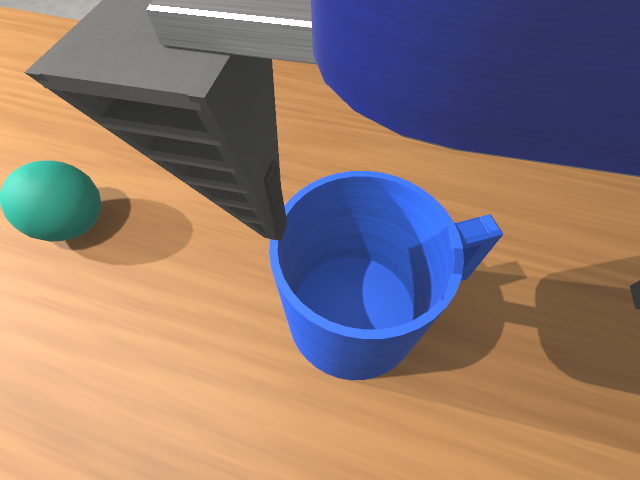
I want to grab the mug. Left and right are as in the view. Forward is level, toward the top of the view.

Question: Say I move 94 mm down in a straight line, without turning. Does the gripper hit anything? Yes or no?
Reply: Yes
